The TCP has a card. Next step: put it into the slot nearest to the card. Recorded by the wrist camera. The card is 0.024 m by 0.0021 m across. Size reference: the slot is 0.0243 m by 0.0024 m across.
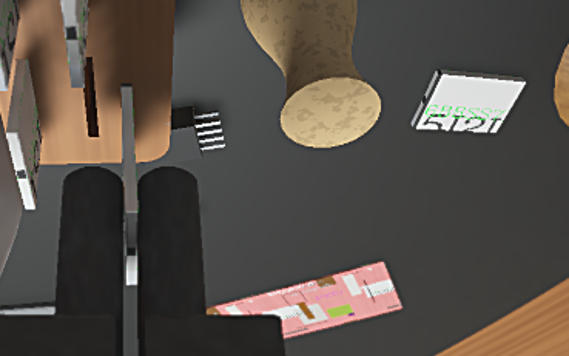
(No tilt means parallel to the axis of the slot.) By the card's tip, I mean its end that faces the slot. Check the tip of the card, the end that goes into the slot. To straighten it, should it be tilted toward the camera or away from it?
Toward the camera

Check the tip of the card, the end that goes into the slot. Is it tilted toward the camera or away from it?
Away from it

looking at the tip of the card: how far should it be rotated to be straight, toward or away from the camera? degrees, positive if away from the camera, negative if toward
-3°

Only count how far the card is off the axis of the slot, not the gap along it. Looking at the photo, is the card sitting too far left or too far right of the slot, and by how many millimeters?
Too far right, 8 mm

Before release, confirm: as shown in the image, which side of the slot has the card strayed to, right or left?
Right

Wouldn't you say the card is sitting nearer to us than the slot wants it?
No

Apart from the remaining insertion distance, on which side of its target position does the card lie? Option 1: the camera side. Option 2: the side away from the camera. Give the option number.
2

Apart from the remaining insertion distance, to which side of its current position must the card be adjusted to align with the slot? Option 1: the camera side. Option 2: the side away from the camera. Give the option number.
1
